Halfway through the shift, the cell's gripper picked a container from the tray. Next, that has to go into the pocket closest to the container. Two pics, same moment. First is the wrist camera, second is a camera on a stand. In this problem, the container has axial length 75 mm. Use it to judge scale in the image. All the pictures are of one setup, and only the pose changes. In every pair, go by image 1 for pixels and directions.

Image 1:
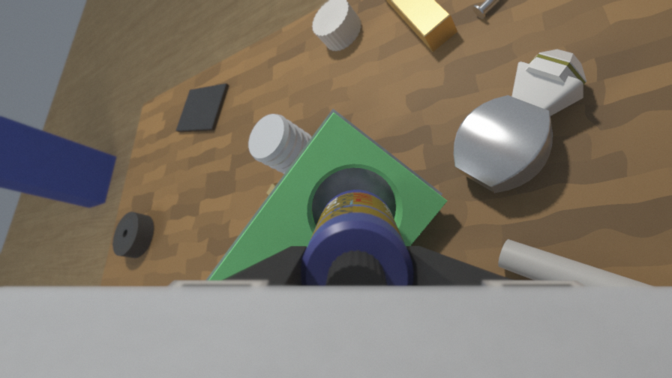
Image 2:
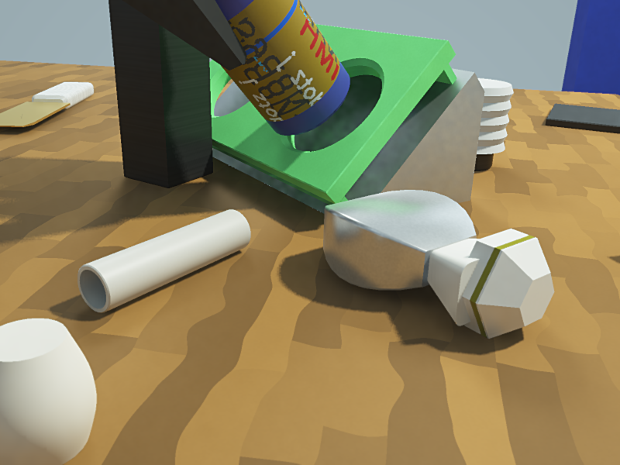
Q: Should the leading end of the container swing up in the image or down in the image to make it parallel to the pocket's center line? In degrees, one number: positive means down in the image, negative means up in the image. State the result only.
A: 0
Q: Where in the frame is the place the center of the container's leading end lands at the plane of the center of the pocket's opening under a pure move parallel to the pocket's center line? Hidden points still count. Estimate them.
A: [356, 223]

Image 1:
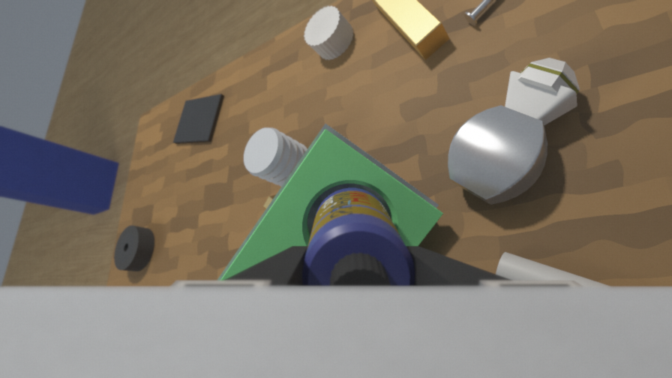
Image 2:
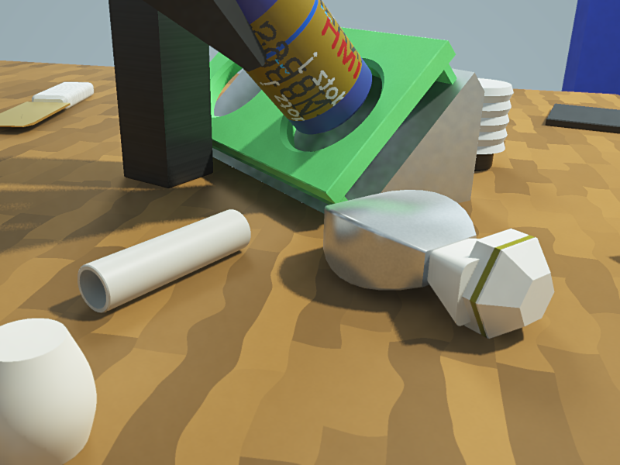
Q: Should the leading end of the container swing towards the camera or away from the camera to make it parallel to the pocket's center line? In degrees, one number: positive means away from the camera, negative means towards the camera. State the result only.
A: 1
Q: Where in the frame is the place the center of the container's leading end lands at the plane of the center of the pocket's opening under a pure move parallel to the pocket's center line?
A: [351, 222]

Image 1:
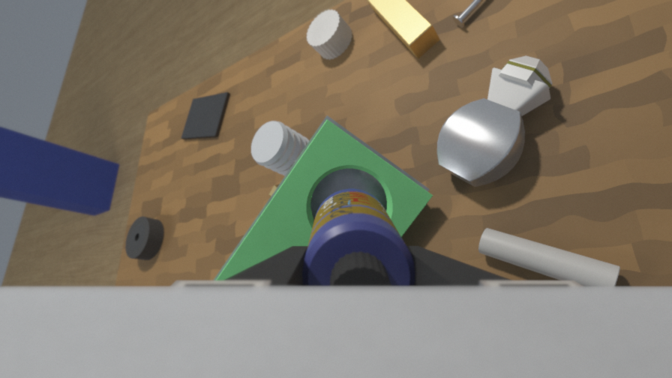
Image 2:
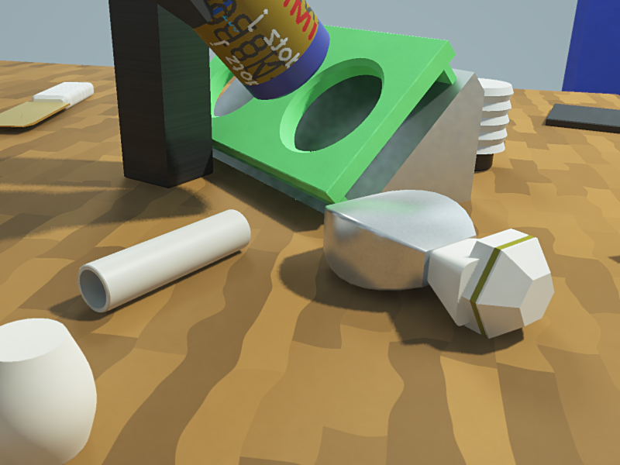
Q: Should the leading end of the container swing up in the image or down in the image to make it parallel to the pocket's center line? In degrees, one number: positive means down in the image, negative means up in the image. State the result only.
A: 0
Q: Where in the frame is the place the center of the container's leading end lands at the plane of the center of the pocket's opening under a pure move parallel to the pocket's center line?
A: [349, 213]

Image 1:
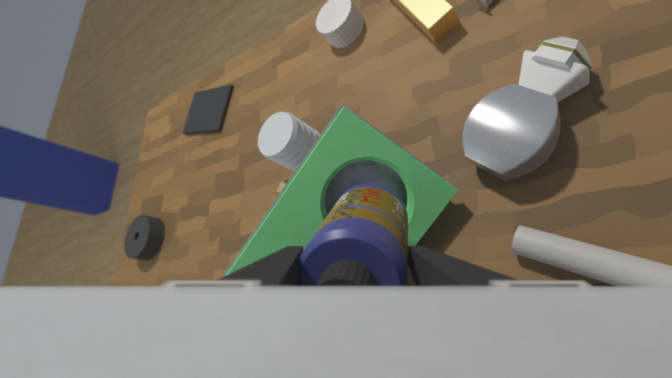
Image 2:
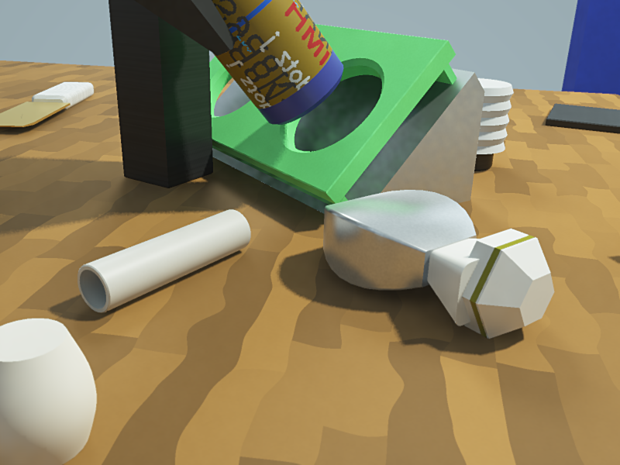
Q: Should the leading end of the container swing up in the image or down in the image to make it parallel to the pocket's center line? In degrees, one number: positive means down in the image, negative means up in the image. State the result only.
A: 5
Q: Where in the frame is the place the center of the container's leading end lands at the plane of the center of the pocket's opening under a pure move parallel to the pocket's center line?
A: [369, 213]

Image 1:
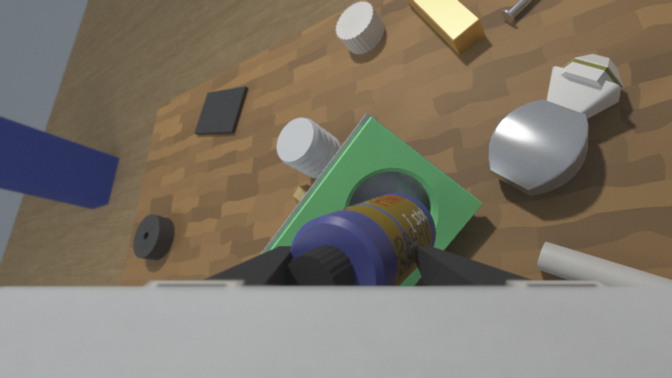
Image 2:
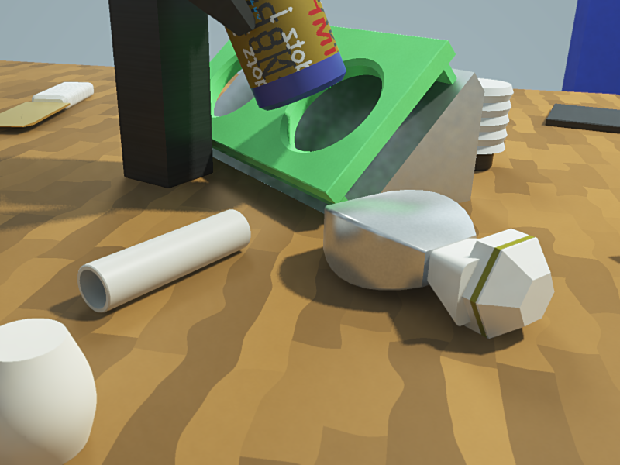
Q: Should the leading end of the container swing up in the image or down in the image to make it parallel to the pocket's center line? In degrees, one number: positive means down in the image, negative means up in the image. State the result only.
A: -2
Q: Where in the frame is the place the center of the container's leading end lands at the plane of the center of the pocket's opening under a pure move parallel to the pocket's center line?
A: [395, 223]
